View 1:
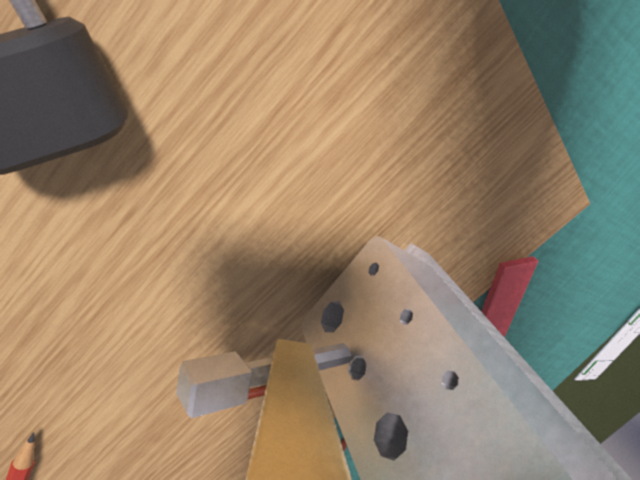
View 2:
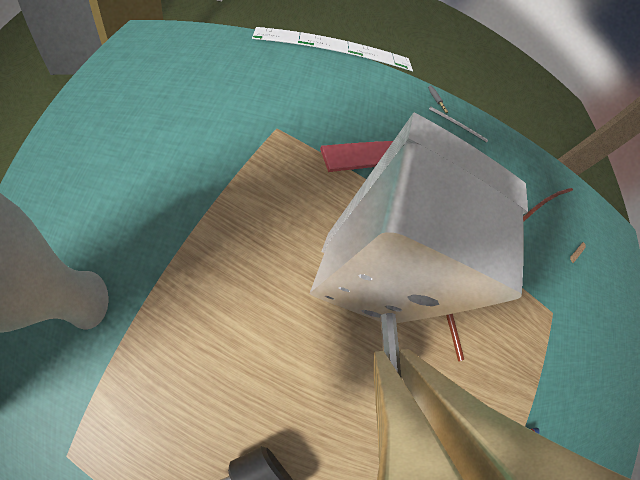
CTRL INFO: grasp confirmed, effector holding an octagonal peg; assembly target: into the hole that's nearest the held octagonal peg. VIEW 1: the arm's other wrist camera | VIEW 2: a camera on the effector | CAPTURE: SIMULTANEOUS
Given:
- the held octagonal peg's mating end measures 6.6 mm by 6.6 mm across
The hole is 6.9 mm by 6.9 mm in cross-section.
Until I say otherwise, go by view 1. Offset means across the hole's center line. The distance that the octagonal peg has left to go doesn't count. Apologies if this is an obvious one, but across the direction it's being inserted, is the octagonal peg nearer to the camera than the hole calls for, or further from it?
further

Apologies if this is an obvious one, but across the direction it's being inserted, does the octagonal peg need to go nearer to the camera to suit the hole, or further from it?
nearer

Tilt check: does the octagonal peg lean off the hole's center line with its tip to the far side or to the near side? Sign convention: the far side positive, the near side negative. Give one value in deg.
1

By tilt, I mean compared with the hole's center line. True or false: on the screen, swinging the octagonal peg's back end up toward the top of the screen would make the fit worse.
False
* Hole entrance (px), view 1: [357, 368]
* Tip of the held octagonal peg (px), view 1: [343, 353]
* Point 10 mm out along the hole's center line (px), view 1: [334, 361]
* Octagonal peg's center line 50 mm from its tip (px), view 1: [197, 386]
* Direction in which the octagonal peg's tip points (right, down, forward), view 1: [0.78, -0.01, 0.62]
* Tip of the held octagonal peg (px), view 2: [387, 315]
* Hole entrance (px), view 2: [393, 308]
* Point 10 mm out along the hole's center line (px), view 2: [387, 330]
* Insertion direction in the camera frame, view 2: [0.33, -0.86, 0.39]
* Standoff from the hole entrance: 2 mm
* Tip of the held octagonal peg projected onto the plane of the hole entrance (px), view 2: [389, 310]
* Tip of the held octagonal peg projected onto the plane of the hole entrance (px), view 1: [348, 355]
